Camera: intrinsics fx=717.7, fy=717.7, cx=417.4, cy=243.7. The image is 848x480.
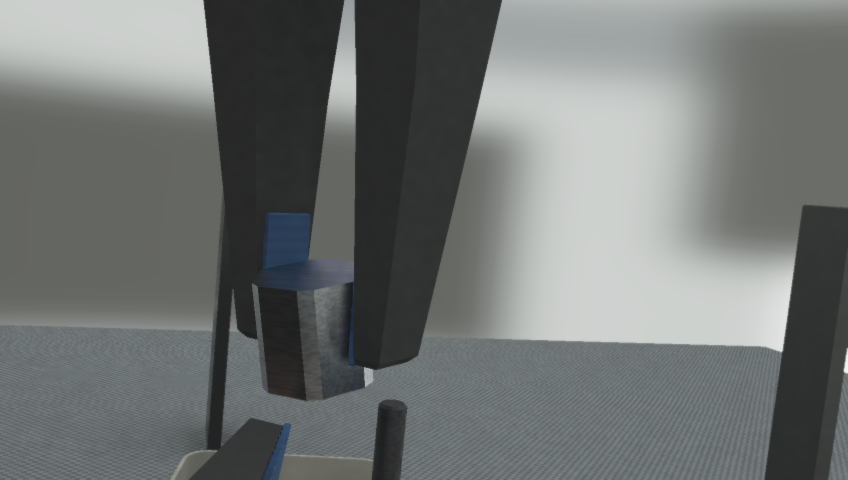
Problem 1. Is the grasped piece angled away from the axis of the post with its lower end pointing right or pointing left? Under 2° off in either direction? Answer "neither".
right
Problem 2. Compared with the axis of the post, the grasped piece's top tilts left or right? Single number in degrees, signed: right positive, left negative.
-9
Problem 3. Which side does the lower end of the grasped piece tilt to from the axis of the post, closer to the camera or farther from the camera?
farther
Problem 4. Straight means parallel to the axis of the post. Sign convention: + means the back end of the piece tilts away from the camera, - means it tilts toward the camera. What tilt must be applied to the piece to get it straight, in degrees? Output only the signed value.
+8
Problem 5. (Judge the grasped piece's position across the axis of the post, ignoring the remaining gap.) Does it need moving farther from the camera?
Yes.
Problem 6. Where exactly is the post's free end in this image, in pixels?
[393, 402]
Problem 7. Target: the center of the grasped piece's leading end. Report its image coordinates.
[320, 376]
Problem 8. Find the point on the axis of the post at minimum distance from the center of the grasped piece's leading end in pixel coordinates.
[395, 380]
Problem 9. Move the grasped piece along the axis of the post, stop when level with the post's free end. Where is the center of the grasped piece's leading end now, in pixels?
[318, 399]
